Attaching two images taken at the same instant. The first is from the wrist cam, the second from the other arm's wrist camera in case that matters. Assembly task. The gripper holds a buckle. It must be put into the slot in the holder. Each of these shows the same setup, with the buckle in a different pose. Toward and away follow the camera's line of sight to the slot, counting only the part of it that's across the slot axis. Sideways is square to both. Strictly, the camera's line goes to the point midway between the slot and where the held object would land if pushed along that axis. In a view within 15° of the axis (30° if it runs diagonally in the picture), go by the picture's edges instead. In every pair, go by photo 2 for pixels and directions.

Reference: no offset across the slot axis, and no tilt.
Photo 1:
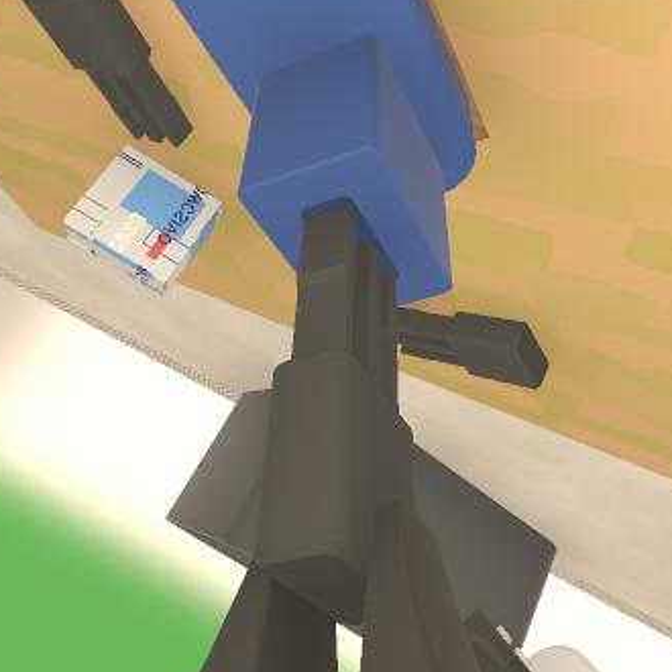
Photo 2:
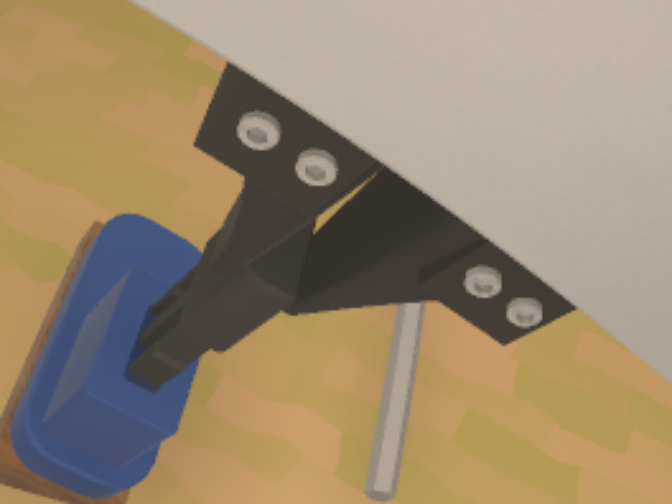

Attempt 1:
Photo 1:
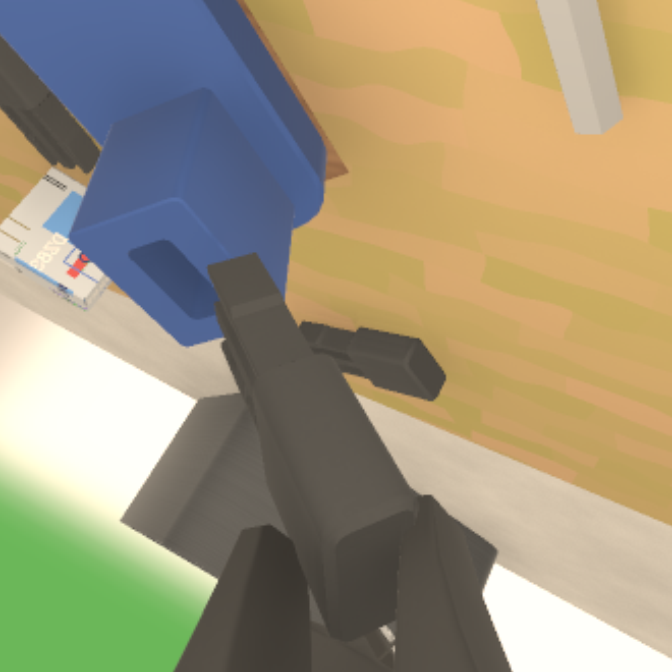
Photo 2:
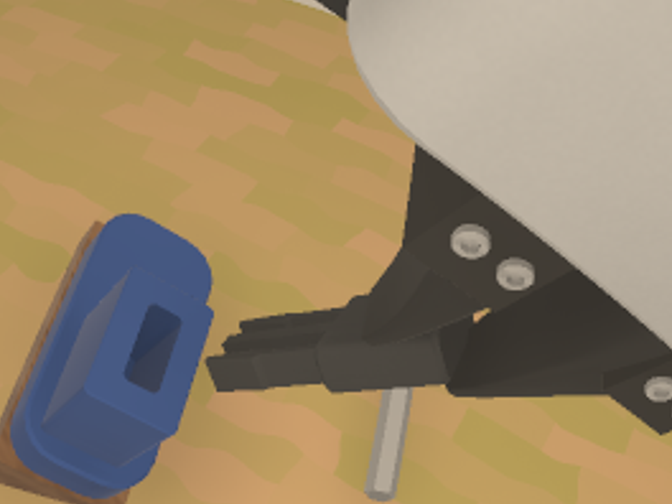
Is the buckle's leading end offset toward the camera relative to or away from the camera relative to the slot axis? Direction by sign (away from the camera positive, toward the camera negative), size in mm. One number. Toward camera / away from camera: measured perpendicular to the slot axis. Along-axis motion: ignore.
7

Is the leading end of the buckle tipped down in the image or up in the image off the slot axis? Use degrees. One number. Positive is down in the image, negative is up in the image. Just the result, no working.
-24

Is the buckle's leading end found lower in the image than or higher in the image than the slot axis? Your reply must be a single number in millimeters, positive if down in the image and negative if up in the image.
11

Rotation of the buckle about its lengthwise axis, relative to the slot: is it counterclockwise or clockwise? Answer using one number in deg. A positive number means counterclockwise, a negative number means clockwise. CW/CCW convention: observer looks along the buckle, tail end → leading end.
-26
